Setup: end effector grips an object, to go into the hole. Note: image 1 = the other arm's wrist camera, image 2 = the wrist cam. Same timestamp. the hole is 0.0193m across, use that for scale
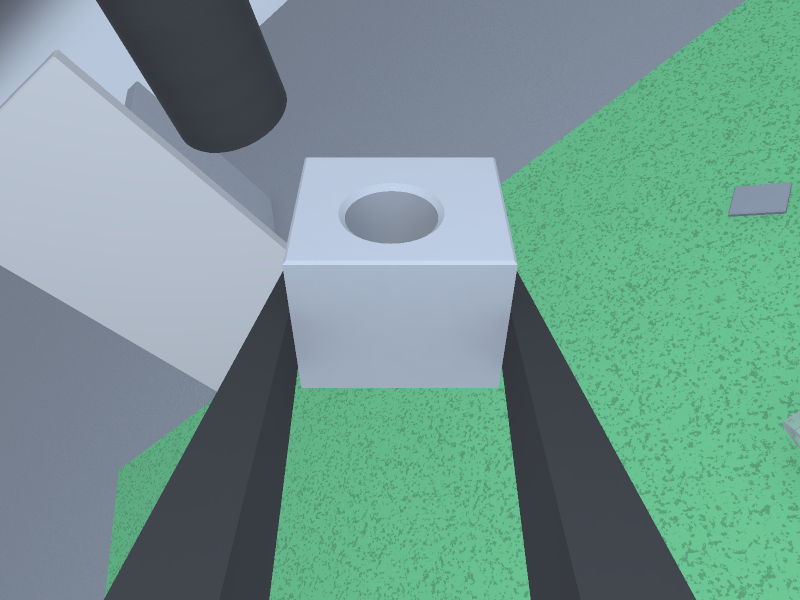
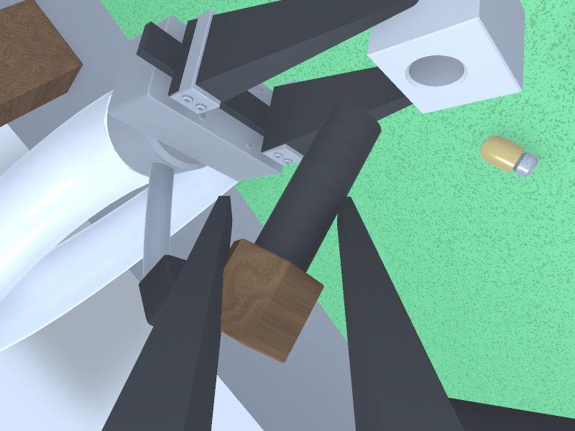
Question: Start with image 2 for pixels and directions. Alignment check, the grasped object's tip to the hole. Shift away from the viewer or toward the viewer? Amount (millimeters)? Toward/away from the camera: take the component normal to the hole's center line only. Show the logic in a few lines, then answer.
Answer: Image 2: tip at (355, 120), hole at (435, 74)
Image 1: tip at (232, 110), hole at (391, 211)
Let g be the gap along the axis, d the offset away from image 2's camera, and s the offset to the right in image 2
s ≈ -25.0 mm
In image 2 it looks 14.6 mm out along the axis: 0.82 g + 0.57 d + 0.05 s = 14.6
In image 1 it looks 16.2 mm out along the axis: 0.83 g - 0.3 d + 0.47 s = 16.2
Solving: g = 28.8 mm, d = -13.6 mm
Answer: 13.6 mm away

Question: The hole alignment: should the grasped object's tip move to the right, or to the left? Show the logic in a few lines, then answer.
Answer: Tip at (355, 120), hole at (435, 74)
Gap along the axis ≈ 28.8 mm
Pushed straight in, it lands at (366, 46)
Its miss has a component of 72.3 px to the left
Scale that way ≈ 2.9 px/mm
Offset = 72.3 / 2.9 = 24.9 mm
Answer: right

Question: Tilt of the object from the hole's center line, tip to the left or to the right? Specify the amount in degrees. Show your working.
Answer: Tip at (355, 120)
50 mm back along its center line: (282, 253)
If it were straight, that would be at (334, 269)
The difference has a component of 53.7 px to the left
At about 3.29 px/mm, that's 53.7 / 3.29 = 16.3 mm
Its tail end leans asin(16.3 / 50) = 19° that way, so its tip points to the right
Answer: 19° right
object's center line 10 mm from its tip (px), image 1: (206, 59)
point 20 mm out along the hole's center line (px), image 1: (390, 121)
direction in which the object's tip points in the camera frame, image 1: [0.17, 0.51, 0.84]
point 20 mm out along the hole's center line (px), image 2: (431, 123)
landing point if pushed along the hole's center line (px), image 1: (258, 253)

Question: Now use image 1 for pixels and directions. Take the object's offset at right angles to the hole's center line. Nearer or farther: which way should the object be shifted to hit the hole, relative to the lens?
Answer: Farther
